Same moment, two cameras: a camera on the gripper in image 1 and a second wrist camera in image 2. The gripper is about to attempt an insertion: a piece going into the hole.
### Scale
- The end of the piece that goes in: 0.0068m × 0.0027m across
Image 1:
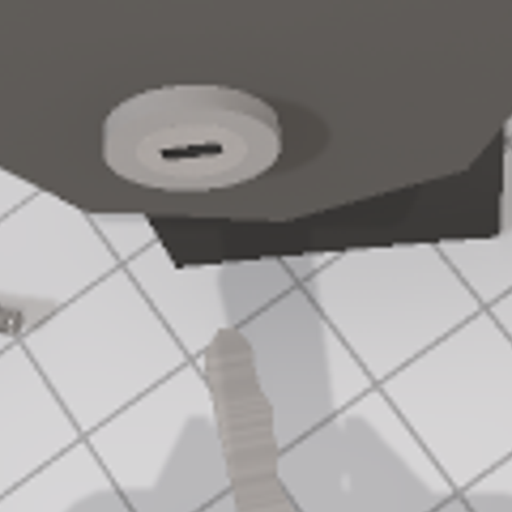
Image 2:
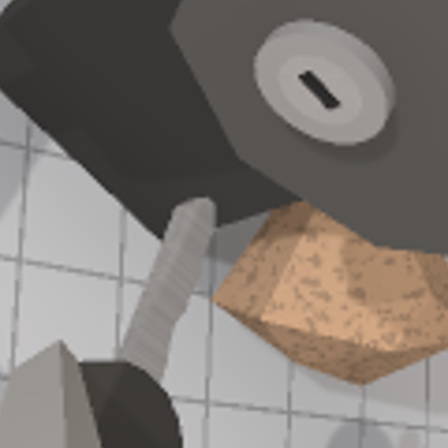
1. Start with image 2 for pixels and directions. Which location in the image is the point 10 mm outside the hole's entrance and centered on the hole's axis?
(291, 138)
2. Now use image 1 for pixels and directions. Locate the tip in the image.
(226, 332)
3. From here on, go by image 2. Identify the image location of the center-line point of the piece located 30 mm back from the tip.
(132, 387)
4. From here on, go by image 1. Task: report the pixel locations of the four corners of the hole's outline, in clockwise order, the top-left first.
(159, 149), (219, 141), (224, 153), (165, 161)
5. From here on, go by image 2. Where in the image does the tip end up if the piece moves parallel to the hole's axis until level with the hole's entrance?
(254, 121)
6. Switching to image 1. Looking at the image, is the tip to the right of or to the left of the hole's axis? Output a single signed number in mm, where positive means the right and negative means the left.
3.2
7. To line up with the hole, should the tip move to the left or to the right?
Left
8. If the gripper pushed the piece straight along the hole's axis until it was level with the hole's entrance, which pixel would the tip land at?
(220, 206)
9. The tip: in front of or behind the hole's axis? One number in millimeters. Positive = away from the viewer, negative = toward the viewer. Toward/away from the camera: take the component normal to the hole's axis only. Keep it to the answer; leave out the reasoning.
15.1
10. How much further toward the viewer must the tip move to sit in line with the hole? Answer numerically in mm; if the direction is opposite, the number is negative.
15.1
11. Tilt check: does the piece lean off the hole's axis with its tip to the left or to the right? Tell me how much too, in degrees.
Left, 10°
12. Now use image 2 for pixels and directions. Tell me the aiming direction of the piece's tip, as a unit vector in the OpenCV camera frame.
[0.37, -0.87, 0.33]
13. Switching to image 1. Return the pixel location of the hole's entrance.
(191, 151)
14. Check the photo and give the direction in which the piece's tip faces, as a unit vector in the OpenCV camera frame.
[-0.21, -0.95, 0.25]
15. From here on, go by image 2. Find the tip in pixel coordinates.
(203, 201)
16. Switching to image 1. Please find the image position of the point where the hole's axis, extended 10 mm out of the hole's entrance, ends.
(194, 229)
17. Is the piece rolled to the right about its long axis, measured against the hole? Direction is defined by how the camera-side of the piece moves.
Yes
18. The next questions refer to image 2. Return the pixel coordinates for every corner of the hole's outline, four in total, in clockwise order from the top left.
(296, 76), (310, 69), (342, 105), (328, 111)
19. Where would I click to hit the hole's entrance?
(319, 90)
